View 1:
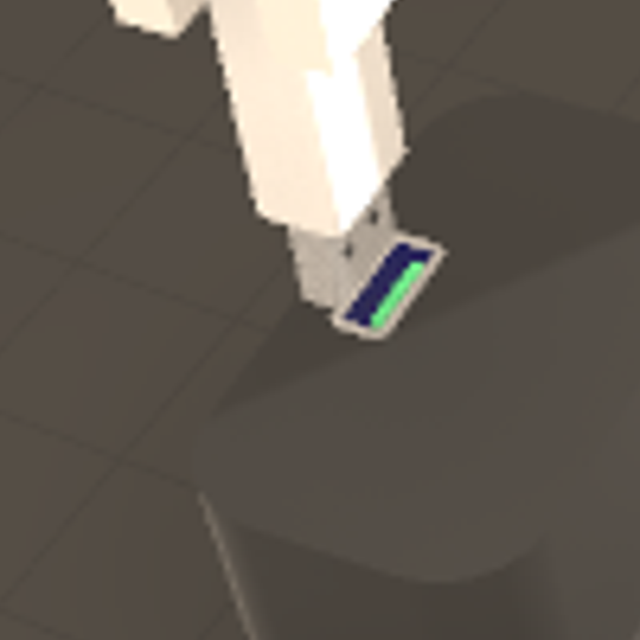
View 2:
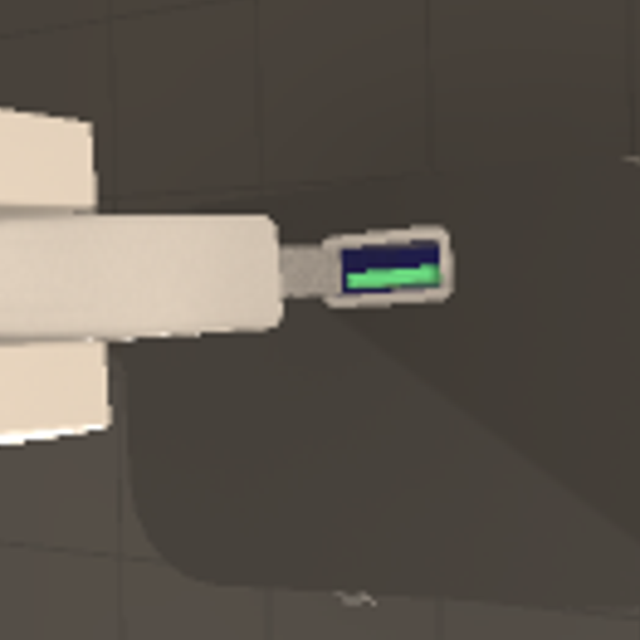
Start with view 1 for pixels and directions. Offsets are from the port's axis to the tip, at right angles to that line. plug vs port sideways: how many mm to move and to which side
3 mm, right

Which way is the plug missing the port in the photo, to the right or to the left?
It's missing it to the left.

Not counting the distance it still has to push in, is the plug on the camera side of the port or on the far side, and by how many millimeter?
On the camera side, 4 mm.

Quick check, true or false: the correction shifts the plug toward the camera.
False

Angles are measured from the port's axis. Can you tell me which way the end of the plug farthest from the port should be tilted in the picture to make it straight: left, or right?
Left

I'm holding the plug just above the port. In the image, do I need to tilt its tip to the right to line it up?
Yes
